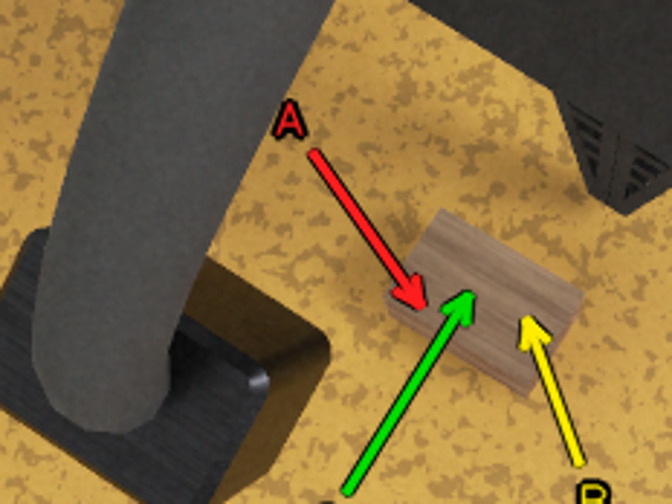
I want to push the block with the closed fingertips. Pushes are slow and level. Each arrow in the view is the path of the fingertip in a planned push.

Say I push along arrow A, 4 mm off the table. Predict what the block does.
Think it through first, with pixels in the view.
The push goes from [313, 153] to [419, 304].
In the view, it goes mostly down.
The center of mass is at [484, 304]. Projected to the push's height, it's at [484, 309].
The push's line passes left of the center of mass.
Pushing down, left of the center of mass, turns it counterclockwise.
Answer: It slides, and turns counterclockwise by about 10° (seen from above).
